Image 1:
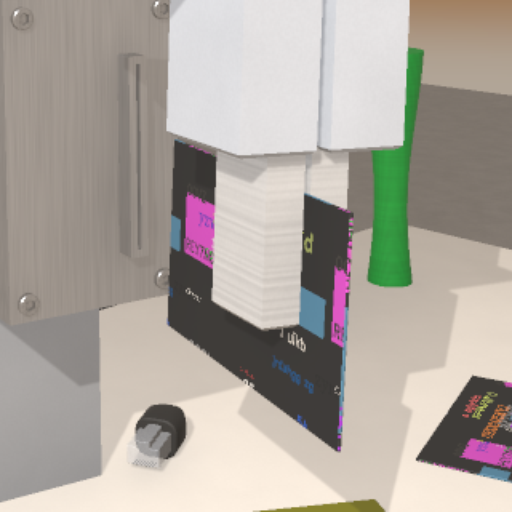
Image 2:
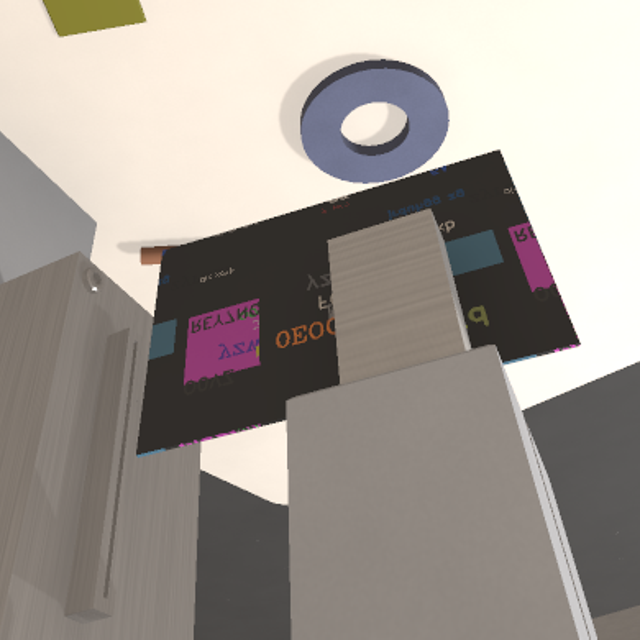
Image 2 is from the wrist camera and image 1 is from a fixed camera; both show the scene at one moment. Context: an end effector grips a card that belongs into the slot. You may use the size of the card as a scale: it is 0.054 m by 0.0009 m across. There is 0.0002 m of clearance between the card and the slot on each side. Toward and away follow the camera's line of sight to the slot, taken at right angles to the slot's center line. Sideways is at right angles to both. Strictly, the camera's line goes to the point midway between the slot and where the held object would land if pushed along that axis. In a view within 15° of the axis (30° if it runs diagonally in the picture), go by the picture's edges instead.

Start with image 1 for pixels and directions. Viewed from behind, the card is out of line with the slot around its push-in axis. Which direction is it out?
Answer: Clockwise

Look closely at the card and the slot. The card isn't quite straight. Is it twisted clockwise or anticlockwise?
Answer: clockwise

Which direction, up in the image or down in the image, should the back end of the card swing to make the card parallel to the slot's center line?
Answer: Up

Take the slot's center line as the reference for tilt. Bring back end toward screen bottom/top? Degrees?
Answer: Toward screen top, 3°

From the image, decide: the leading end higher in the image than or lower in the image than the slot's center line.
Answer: Lower

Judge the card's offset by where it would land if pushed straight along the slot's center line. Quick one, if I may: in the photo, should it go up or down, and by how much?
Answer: Up, 16.4 mm

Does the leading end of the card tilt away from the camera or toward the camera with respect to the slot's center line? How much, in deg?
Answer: Away, 6°

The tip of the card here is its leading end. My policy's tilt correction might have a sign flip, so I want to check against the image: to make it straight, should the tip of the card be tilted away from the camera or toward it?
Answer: The tip should be tilted toward the camera.

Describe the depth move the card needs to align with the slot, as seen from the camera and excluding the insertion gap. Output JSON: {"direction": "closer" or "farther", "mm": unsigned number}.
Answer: {"direction": "closer", "mm": 13.9}

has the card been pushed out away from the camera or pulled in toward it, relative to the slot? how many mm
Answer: pushed out away from the camera, 13.9 mm
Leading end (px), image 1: [171, 232]
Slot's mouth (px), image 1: [138, 157]
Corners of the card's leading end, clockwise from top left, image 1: [173, 144], [176, 144], [170, 319], [167, 319]
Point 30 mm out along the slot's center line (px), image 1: [198, 178]
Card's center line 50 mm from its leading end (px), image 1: [261, 284]
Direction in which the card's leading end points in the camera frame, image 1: [-0.34, -0.10, 0.94]
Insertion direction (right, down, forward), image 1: [-0.45, -0.09, 0.89]
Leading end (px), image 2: [151, 341]
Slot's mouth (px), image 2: [122, 452]
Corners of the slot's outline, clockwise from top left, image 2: [134, 343], [137, 346], [108, 592], [104, 590]
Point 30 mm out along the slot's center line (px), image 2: [248, 410]
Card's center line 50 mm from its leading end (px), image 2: [365, 281]
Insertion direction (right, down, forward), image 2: [-0.89, 0.38, 0.24]
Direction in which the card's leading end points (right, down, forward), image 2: [-0.94, 0.30, 0.16]
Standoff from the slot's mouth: 8.6 mm
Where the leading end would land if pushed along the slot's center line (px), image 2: [118, 353]
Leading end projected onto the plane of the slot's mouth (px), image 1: [155, 225]
